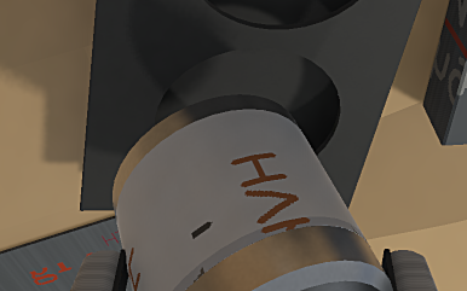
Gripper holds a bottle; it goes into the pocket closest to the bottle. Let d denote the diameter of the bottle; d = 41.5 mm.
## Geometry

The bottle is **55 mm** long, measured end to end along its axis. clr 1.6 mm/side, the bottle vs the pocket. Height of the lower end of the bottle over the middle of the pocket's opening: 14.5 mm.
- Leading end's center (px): [208, 165]
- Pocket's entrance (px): [249, 121]
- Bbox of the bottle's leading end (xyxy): [120, 96, 288, 229]
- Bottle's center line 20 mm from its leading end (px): [240, 243]
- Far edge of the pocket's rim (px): [254, 184]
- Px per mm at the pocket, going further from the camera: 3.0
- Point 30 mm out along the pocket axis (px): [265, 232]
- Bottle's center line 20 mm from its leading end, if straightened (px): [214, 249]
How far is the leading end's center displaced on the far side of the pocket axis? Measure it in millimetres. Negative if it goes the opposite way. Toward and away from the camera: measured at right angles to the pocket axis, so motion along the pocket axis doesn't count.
-4
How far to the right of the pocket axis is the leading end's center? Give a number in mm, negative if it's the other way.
-10
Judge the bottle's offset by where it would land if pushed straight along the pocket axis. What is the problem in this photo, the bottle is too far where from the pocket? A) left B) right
A
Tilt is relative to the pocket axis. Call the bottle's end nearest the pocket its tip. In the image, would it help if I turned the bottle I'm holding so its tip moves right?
Yes
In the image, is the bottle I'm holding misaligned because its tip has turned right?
No
